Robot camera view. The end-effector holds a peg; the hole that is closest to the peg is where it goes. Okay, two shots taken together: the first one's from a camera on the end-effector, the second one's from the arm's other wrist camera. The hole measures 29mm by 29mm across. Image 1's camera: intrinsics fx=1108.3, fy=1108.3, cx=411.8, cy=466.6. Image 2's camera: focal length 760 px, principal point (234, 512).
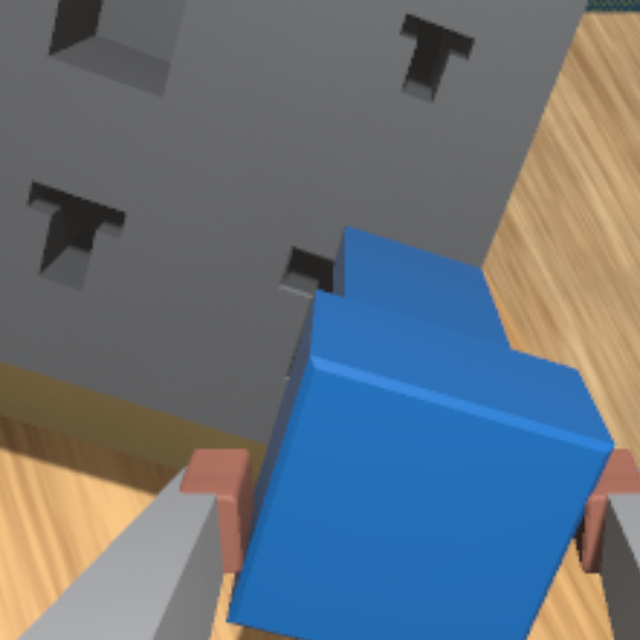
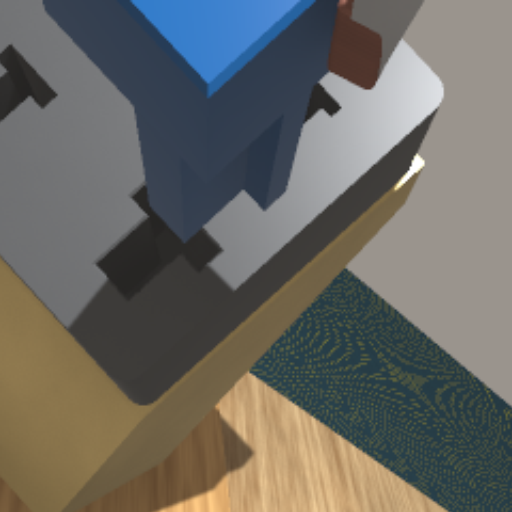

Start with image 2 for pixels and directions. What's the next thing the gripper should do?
Tilt the peg's rear end 3 degrees to the left, pivoting on its leading end. Shift the peg 18.4 mm to the left and 1.9 mm nearer to the camera. Then guide it straight in.
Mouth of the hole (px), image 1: (336, 330)
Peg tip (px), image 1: (392, 313)
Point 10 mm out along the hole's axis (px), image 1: (333, 346)
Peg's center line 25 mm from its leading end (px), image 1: (396, 358)
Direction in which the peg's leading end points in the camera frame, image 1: [-0.05, -0.45, 0.89]
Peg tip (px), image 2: (207, 187)
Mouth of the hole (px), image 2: (149, 247)
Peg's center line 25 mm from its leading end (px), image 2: (208, 136)
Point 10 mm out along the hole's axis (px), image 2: (144, 233)
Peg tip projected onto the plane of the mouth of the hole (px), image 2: (211, 228)
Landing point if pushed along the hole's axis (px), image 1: (394, 273)
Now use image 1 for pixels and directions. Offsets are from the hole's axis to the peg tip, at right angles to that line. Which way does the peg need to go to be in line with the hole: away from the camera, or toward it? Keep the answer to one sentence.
It needs to go away from the camera.
